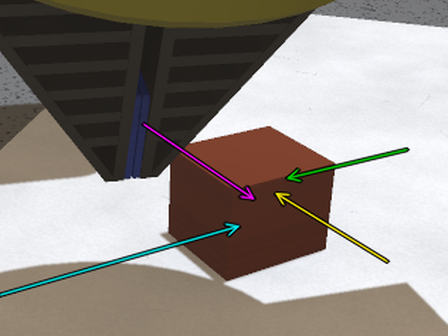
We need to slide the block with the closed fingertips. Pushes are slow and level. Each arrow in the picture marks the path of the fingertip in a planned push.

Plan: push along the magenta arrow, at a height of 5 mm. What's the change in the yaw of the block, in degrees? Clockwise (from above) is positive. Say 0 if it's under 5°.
15
